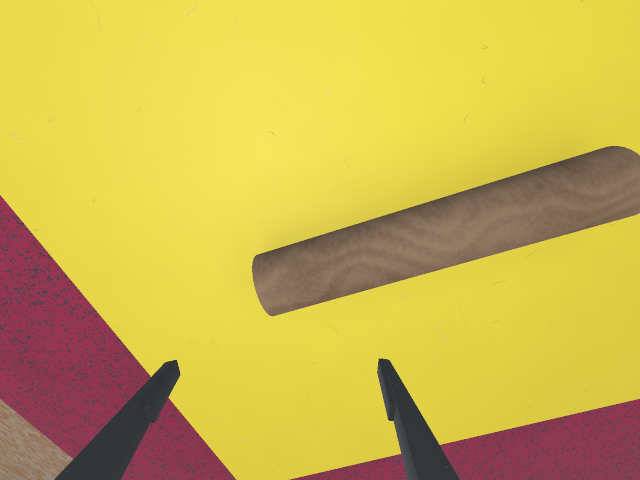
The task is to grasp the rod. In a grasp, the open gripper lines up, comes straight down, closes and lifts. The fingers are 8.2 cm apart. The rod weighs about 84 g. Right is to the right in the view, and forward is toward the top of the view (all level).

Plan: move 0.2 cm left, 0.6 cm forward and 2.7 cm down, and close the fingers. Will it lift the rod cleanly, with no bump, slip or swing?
No.
